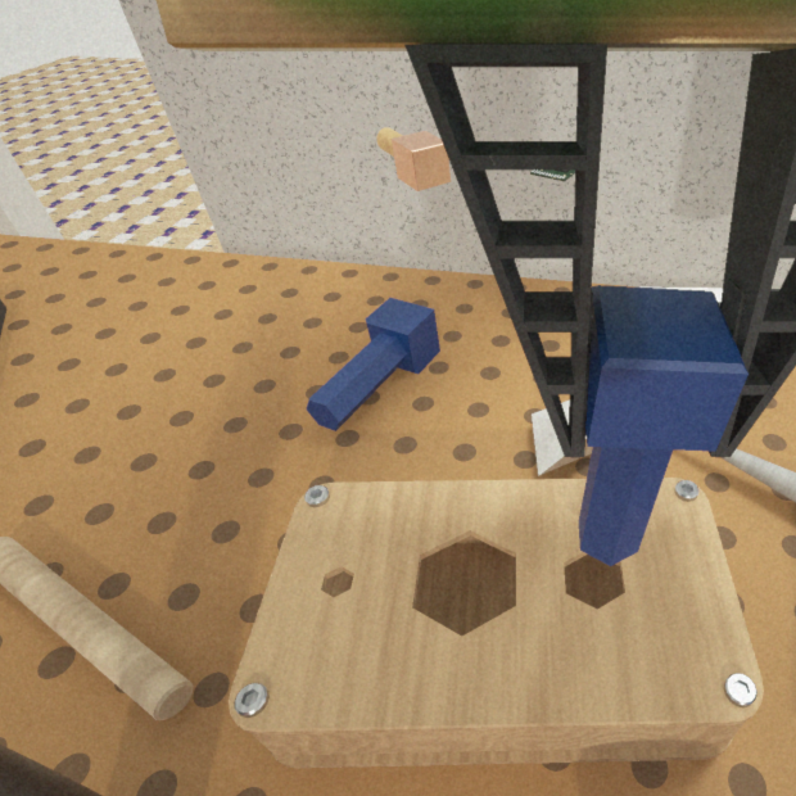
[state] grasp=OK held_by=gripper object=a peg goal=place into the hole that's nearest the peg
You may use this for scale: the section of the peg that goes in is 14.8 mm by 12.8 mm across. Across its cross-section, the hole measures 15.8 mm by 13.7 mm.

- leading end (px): (607, 537)
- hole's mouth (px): (594, 577)
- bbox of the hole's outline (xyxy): [564, 549, 624, 607]
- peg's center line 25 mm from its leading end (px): (626, 465)
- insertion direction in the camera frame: [0.00, 0.72, 0.69]
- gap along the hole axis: 11.0 mm
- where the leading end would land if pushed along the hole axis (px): (603, 563)

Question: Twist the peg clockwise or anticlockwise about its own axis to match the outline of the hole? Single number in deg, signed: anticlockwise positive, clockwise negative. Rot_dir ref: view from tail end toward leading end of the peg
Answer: 1

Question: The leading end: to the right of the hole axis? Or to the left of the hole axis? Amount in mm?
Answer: 1.6 mm right

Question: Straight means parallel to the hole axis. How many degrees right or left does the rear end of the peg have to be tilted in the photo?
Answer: 3° left.

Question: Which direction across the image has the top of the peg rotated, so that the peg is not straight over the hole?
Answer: Right

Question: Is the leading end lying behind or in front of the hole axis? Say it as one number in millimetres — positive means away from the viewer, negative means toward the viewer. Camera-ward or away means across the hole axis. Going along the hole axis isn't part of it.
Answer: 4.1

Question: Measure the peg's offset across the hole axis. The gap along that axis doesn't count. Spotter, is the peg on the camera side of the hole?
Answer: No
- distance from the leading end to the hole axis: 4.4 mm
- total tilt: 3°
